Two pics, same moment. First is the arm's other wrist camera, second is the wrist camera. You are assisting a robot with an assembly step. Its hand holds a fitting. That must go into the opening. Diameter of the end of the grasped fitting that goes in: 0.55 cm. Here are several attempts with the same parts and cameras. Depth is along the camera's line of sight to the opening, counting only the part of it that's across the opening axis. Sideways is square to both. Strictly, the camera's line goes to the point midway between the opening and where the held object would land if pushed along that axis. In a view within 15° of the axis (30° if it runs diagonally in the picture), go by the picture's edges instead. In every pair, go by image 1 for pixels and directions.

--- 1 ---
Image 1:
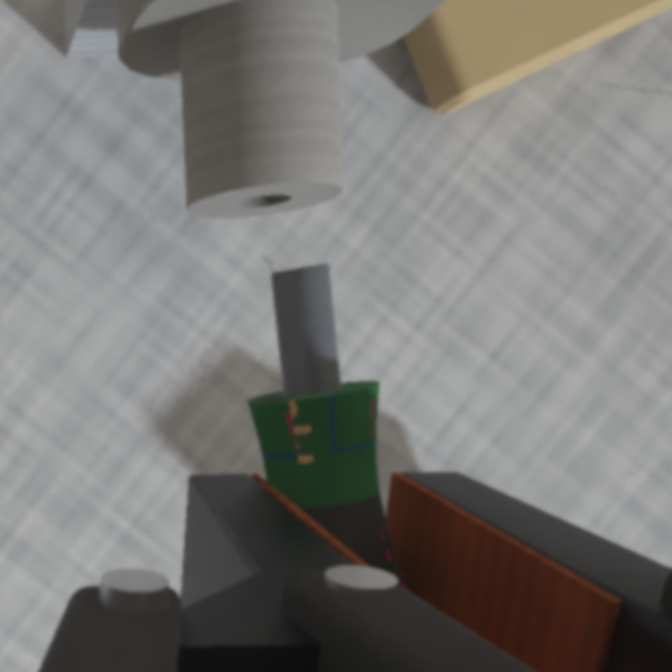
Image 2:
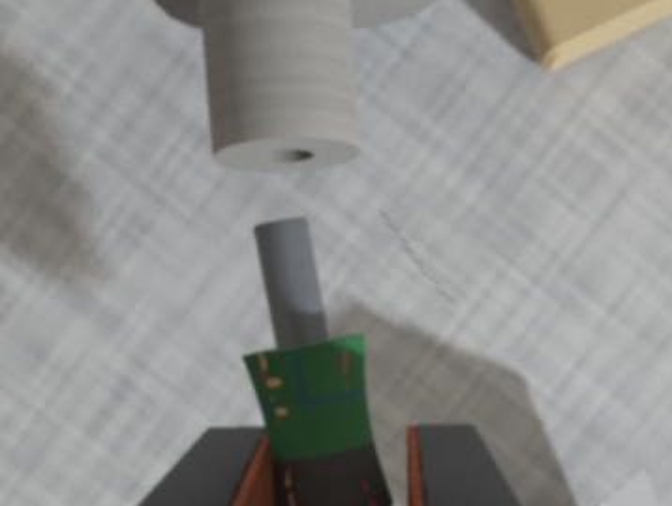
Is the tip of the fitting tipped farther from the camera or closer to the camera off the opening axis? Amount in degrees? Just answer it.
7° closer

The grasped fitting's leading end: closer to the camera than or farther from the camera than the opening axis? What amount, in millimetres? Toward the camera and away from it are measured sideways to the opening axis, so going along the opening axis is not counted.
11 mm closer

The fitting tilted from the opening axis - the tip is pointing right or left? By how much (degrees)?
4° left

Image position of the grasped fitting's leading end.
(299, 267)

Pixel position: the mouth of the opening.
(262, 201)

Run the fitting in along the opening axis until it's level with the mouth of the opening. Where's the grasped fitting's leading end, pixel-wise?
(296, 175)

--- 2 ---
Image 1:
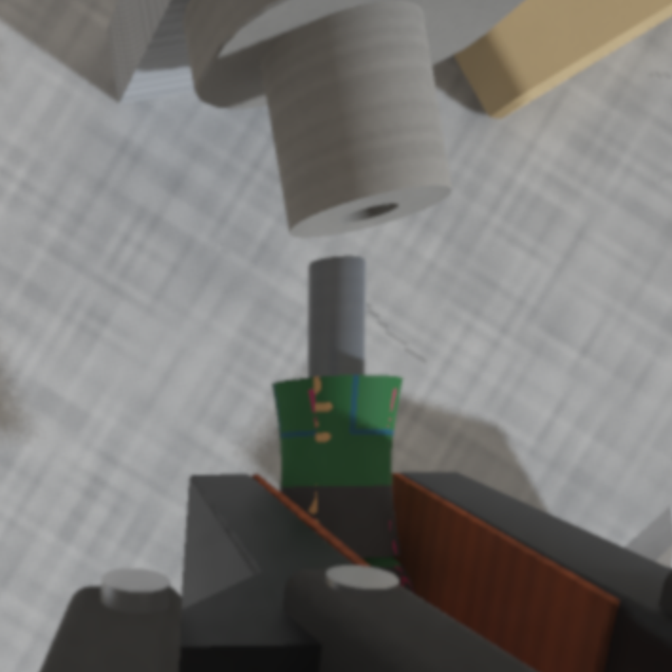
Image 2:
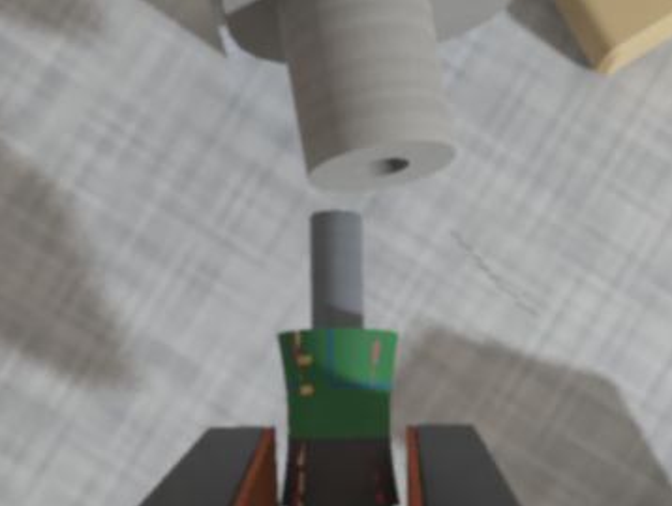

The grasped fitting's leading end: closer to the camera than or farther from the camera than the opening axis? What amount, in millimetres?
6 mm closer

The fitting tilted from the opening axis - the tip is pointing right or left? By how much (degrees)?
9° right

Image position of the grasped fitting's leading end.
(336, 261)

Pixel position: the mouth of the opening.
(368, 213)

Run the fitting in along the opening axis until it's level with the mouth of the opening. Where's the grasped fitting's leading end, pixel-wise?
(328, 212)

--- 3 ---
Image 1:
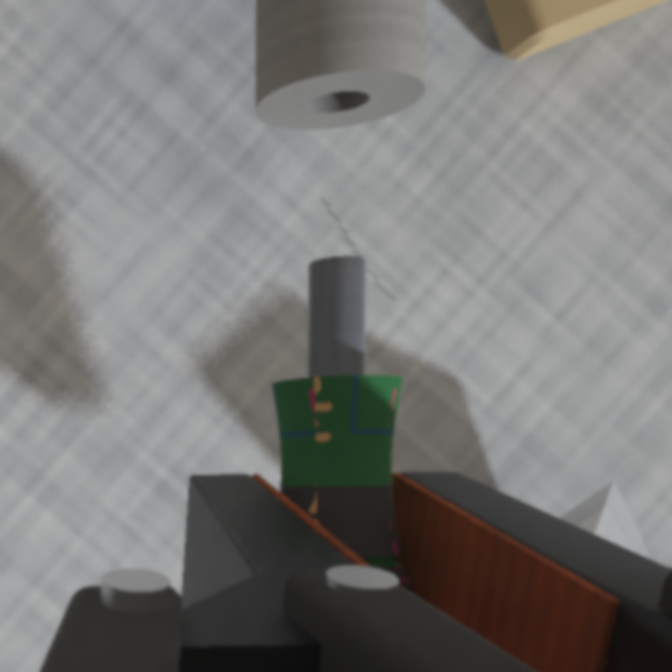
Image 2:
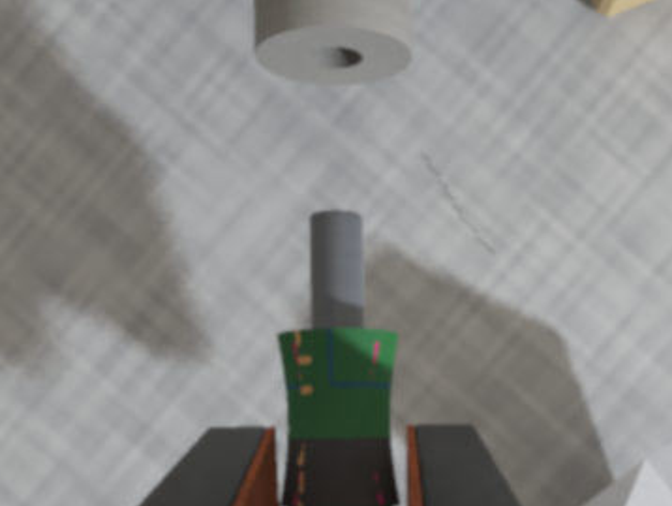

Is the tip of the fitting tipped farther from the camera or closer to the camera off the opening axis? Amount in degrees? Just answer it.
0°

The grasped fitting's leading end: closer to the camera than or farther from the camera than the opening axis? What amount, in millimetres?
0 mm

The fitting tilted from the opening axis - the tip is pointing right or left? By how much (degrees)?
0°

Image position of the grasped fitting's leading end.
(336, 261)

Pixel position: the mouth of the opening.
(338, 102)

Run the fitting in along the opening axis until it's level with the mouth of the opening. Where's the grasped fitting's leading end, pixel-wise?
(338, 102)

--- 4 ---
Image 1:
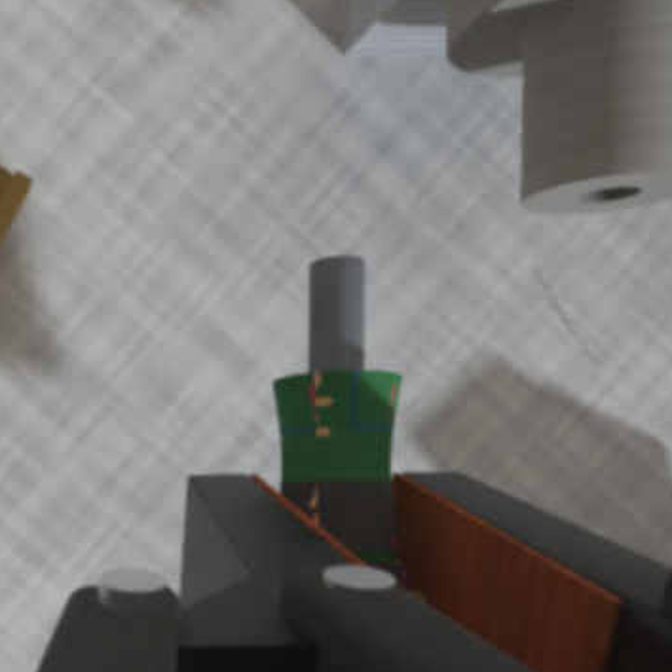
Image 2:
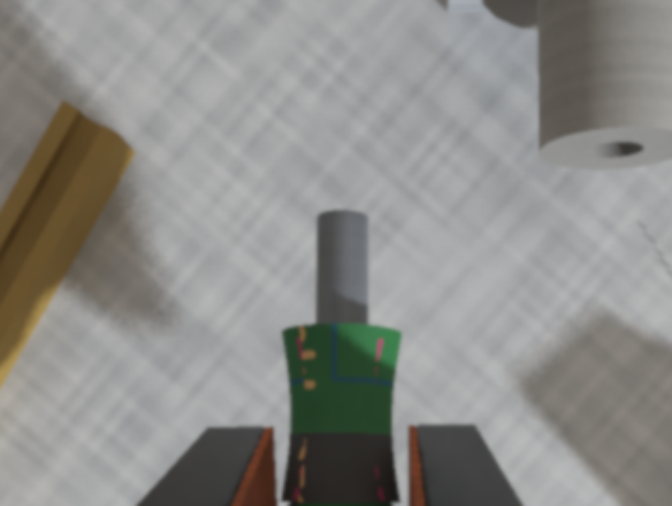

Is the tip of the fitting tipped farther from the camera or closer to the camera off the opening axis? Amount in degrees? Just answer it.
3° farther

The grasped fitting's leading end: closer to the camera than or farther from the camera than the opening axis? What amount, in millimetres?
14 mm closer

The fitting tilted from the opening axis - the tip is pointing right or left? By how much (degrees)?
0°

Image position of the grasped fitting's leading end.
(336, 262)

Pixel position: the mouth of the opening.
(608, 195)

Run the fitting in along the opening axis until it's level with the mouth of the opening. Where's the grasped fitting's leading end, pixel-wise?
(337, 194)
